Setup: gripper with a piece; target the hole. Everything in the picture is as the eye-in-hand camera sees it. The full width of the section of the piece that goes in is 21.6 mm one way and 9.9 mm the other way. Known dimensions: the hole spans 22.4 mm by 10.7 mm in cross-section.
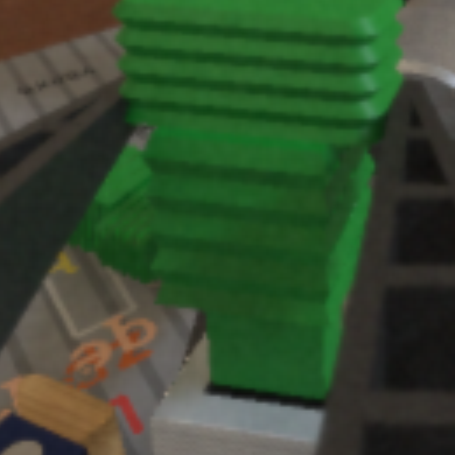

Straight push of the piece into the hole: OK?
Yes. It's lined up and straight, so push it straight in.

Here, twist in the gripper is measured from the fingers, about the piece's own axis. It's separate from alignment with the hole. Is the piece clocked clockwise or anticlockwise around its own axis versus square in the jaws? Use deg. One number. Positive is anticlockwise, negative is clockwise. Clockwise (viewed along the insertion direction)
-10

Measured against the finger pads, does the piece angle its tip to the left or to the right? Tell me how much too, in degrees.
0°

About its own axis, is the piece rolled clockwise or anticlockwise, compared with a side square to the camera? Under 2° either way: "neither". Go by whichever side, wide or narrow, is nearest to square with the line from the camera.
Clockwise
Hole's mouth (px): [278, 377]
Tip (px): [277, 372]
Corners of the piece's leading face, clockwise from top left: [234, 347], [338, 362], [322, 399], [213, 383]
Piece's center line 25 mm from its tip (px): [272, 255]
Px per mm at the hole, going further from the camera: 3.9
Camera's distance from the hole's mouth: 18.5 cm
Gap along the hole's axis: 1 mm
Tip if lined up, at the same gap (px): [277, 372]
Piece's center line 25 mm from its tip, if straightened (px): [271, 255]
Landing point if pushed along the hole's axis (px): [277, 378]
